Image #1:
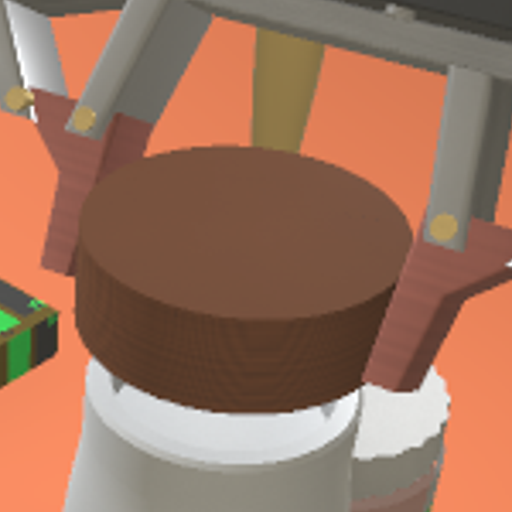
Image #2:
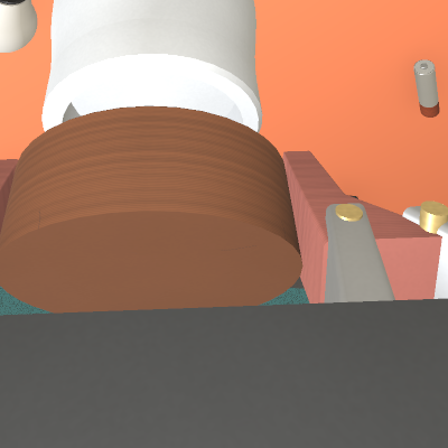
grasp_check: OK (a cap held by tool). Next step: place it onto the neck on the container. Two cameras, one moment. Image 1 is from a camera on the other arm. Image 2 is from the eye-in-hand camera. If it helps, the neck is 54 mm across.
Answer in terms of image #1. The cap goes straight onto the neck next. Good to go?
Yes. It's lined up and straight, so push it straight on.
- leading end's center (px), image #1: [232, 319]
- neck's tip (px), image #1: [223, 379]
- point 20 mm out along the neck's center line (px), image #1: [235, 294]
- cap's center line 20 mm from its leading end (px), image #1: [243, 228]
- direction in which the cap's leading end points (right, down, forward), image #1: [0.02, 0.76, 0.65]
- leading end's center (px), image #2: [152, 184]
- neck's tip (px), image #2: [153, 131]
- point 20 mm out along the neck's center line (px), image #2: [152, 207]
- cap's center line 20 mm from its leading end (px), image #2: [150, 276]
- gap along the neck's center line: 14 mm
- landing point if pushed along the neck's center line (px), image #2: [153, 131]
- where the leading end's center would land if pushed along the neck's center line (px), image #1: [223, 379]
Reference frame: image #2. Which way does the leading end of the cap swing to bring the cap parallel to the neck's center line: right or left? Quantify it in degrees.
left, 0.3°
